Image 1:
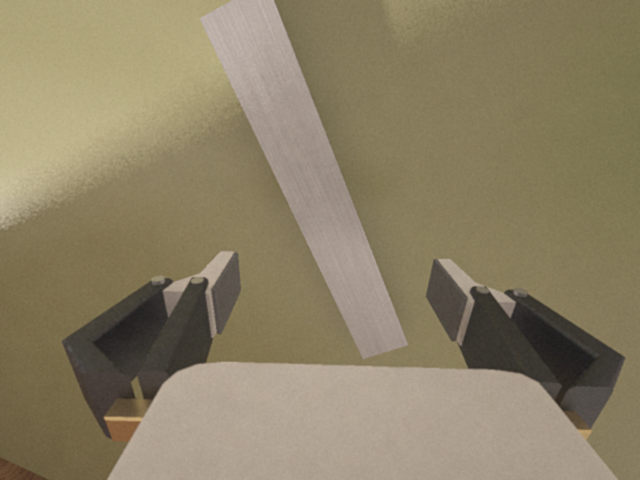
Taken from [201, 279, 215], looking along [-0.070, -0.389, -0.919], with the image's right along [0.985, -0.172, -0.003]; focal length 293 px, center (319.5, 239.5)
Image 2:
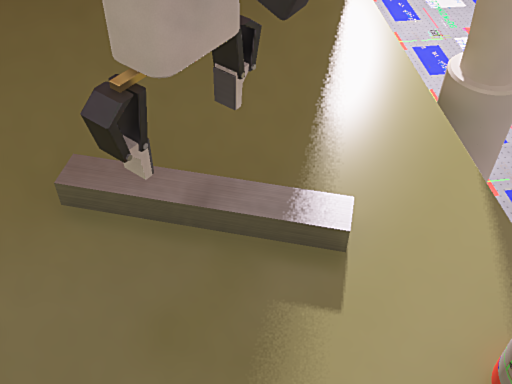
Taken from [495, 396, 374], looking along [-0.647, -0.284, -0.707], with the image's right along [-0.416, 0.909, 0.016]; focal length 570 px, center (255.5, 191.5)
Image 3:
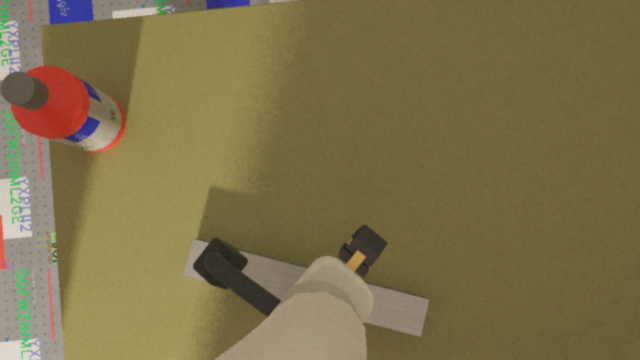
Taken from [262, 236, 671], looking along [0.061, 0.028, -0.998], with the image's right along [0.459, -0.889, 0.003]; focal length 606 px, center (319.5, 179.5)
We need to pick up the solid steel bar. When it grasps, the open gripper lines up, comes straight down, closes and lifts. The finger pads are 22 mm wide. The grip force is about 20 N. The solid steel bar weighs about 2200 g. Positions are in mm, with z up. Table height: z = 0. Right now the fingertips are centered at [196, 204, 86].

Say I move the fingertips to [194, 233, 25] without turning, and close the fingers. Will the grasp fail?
Yes.
